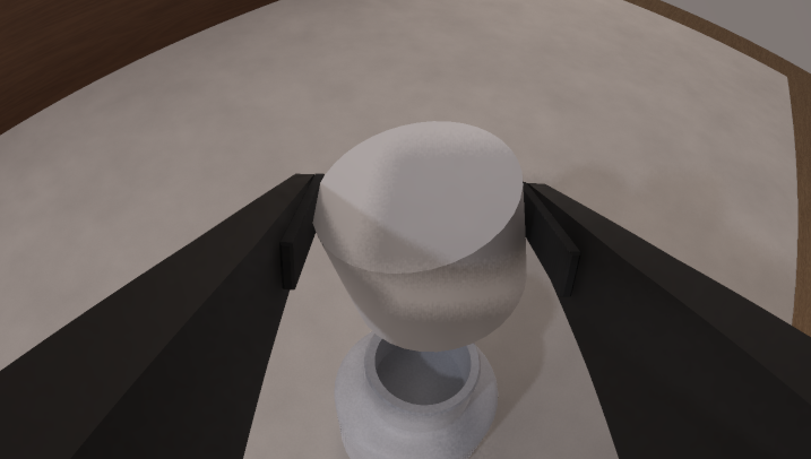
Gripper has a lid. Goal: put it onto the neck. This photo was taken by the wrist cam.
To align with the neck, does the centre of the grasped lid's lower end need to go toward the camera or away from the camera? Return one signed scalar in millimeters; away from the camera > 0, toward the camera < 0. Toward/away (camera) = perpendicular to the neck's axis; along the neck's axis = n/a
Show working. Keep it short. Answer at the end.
Lower end at (438,273), neck at (423,360)
Gap along the axis ≈ 46.6 mm
Pushed straight on, it lands at (422,356)
Its miss has a component of 4.1 px away from the camera
Scale that way ≈ 2.63 px/mm
Offset = 4.1 / 2.63 = 1.6 mm
Answer: -1.6
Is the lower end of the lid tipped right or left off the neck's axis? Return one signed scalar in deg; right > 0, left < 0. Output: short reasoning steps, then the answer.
Lower end at (438,273)
30 mm back along its center line: (415,189)
If it were straight, that would be at (453,187)
The difference has a component of 37.4 px left
At about 4.76 px/mm, that's 37.4 / 4.76 = 7.9 mm
Its tail end leans asin(7.9 / 30) = 15° that way, so its lower end points right
Answer: 15
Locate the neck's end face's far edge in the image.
(432,314)
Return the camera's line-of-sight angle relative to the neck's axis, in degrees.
27 deg
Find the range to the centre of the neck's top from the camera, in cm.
16.0 cm
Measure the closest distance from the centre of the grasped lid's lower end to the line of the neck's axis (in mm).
1.7 mm
